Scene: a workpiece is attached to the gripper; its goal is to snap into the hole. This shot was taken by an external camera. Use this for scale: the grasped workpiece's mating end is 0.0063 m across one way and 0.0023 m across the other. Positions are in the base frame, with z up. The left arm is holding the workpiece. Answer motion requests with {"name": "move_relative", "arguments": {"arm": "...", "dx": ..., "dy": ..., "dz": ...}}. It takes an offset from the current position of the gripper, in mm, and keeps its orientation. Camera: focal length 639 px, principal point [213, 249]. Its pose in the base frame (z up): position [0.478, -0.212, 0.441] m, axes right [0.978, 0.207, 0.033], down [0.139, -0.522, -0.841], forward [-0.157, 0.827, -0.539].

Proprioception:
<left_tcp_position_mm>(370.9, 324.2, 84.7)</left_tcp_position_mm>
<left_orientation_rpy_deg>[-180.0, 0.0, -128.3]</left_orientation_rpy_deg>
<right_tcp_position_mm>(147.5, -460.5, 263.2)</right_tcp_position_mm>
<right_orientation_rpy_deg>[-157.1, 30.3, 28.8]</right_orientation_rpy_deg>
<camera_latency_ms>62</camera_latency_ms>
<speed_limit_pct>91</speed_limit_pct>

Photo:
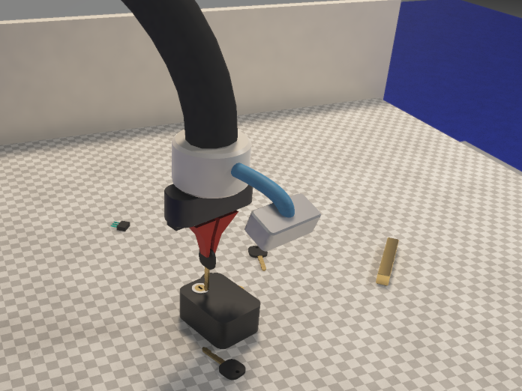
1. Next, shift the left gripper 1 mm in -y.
{"name": "move_relative", "arguments": {"arm": "left", "dx": 0.0, "dy": -1.0, "dz": 0.0}}
